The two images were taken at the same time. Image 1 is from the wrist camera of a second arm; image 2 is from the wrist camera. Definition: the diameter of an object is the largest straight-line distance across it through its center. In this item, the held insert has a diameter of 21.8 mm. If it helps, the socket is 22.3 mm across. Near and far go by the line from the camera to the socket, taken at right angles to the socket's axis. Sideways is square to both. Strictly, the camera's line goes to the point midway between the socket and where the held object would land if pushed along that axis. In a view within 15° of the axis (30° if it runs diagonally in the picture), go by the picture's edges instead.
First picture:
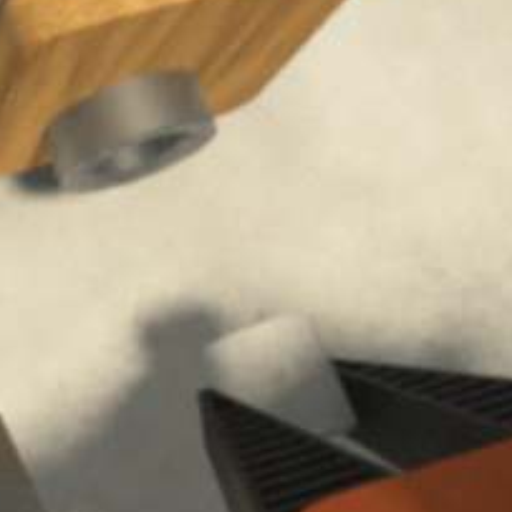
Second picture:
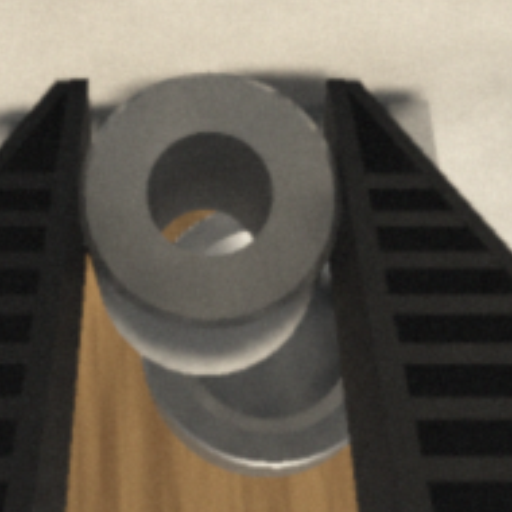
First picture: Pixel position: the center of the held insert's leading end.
(255, 332)

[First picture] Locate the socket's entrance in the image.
(138, 160)

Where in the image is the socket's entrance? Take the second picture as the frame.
(268, 327)

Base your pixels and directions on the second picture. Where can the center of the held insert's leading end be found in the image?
(205, 261)

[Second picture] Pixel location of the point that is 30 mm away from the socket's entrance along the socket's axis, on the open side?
(284, 267)

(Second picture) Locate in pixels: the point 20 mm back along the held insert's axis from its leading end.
(209, 205)

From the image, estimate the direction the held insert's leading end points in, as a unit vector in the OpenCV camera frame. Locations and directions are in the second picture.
[0.00, 0.45, 0.89]

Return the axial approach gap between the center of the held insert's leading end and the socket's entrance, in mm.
42.0 mm

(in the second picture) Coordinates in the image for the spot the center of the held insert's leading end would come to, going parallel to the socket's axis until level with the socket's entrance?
(200, 347)

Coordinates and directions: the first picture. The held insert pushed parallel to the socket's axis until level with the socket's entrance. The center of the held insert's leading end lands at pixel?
(181, 145)

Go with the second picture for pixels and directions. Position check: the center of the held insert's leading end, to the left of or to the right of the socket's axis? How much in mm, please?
left, 8.9 mm

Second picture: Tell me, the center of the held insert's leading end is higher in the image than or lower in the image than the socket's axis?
lower
